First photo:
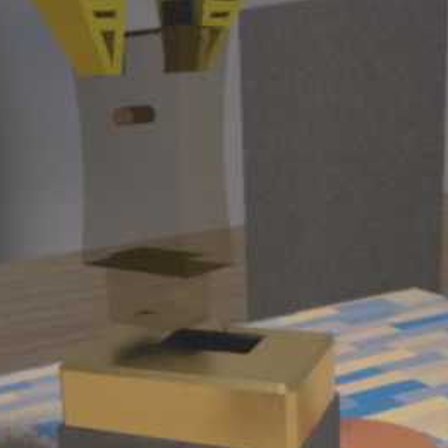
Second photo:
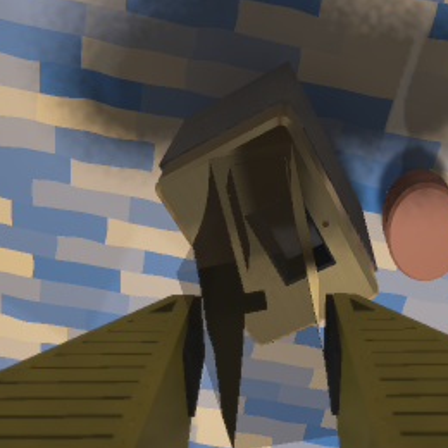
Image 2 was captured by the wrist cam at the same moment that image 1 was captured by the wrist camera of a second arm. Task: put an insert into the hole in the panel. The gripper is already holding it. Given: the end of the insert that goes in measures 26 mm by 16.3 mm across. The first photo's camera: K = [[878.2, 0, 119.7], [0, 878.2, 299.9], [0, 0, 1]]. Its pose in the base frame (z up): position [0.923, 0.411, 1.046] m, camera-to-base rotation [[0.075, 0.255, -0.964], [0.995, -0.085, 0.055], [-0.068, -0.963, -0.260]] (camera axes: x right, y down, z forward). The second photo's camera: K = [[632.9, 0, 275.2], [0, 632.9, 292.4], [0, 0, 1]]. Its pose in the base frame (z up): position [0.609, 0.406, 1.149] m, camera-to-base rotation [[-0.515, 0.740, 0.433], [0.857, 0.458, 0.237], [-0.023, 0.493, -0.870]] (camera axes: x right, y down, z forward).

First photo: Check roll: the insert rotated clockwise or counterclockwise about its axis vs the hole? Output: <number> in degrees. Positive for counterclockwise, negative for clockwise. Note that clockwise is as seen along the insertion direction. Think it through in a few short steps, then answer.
Across its tip, its midline runs from (128,315) to (191,327)
Matched to the hole, that would run from (121,318) to (197,324)
So it's rolled about 16° clockwise
So: -16

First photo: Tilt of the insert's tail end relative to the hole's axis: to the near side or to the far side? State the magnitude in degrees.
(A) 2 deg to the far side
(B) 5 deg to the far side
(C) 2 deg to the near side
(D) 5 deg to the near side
A

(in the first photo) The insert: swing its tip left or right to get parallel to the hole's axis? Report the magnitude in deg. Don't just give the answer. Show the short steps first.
Tip at (158,321)
50 mm back along its center line: (151,152)
If it were straight, that would be at (148,153)
The difference has a component of 2.5 px right
At about 3.51 px/mm, that's 2.5 / 3.51 = 0.7 mm
Its tail end leans asin(0.7 / 50) = 1° that way, so its tip points left
So: 1 deg right

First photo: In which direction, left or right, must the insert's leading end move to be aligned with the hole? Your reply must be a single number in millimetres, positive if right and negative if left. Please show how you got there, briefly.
Tip at (158,321), hole at (211,340)
Gap along the axis ≈ 4.4 mm
Pushed straight in, it lands at (159,335)
Its miss has a component of 51.4 px left
Scale that way ≈ 3.39 px/mm
Offset = 51.4 / 3.39 = 15.2 mm
So: 15.2

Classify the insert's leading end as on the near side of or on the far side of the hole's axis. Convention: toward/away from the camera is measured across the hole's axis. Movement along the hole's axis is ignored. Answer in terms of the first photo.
Far side

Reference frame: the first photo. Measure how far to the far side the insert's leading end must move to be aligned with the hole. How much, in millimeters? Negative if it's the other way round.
-7.2

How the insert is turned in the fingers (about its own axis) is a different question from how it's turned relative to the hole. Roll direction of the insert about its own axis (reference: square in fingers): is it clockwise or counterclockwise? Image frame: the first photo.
Counterclockwise
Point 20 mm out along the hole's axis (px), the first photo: (208,273)
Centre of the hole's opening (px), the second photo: (291,240)
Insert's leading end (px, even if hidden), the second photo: (267,200)
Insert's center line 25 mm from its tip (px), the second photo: (266,233)
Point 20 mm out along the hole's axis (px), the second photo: (291,269)
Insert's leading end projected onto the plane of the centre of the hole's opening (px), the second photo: (267,195)

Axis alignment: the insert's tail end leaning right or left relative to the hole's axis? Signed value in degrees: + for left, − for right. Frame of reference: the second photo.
-2

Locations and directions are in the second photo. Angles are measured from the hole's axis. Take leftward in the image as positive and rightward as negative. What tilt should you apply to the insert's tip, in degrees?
-2°
